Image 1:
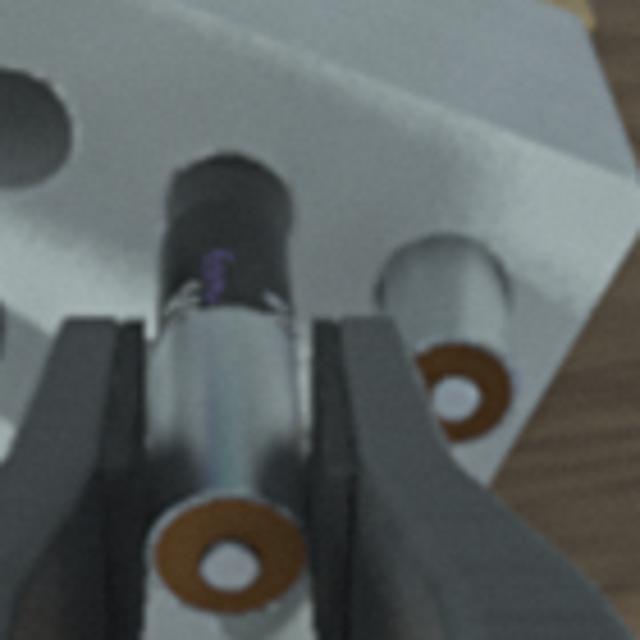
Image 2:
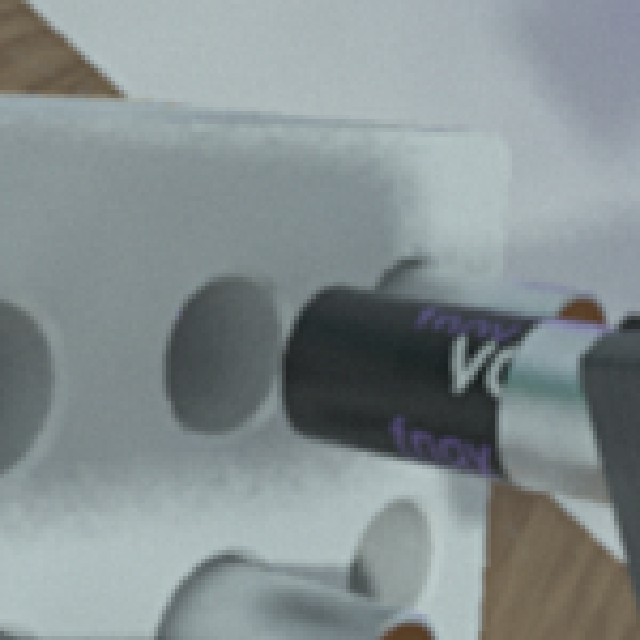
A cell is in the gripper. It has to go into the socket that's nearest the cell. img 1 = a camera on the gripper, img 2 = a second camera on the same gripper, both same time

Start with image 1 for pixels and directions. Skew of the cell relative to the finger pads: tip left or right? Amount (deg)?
left, 0.7 degrees
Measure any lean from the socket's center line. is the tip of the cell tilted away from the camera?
no
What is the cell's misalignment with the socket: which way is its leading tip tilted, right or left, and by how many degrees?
Left, 4.0 degrees
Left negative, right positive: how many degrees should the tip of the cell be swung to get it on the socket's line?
4.0°
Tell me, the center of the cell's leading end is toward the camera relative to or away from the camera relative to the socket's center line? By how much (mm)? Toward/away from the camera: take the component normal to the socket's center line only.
toward, 1.4 mm
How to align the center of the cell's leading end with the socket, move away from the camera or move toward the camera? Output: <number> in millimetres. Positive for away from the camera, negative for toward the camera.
1.4
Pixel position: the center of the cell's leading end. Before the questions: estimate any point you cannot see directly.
[223, 253]
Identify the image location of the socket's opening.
[228, 216]
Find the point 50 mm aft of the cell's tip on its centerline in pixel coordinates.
[229, 558]
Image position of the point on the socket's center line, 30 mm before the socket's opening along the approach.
[212, 352]
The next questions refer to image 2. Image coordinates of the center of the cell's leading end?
[326, 362]
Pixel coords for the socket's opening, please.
[232, 356]
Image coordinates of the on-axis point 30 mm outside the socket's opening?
[496, 409]
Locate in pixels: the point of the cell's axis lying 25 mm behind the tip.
[572, 409]
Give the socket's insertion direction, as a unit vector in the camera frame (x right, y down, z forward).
[-0.87, -0.11, 0.48]
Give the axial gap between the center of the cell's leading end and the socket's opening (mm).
11.7 mm
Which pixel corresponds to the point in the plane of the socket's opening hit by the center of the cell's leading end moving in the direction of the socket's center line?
[230, 343]
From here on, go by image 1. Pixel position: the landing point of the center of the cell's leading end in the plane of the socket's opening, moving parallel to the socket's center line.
[229, 205]
